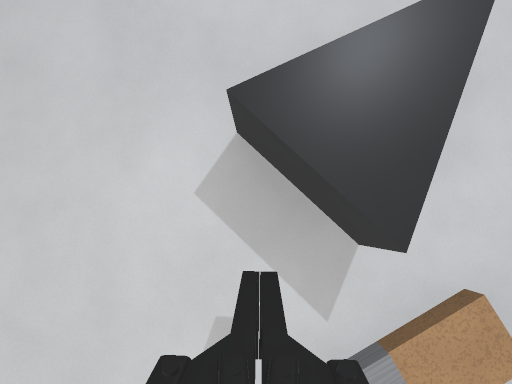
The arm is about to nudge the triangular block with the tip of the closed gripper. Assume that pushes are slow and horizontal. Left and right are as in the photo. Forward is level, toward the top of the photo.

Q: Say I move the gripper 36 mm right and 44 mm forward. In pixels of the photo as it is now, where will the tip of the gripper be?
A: [358, 164]

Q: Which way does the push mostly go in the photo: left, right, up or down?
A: up

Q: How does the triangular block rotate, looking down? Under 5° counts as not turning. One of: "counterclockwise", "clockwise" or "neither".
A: counterclockwise

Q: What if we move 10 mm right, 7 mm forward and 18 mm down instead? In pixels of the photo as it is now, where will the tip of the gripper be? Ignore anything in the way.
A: [284, 260]

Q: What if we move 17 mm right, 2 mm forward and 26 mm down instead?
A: [298, 271]

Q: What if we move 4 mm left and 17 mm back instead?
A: [248, 336]
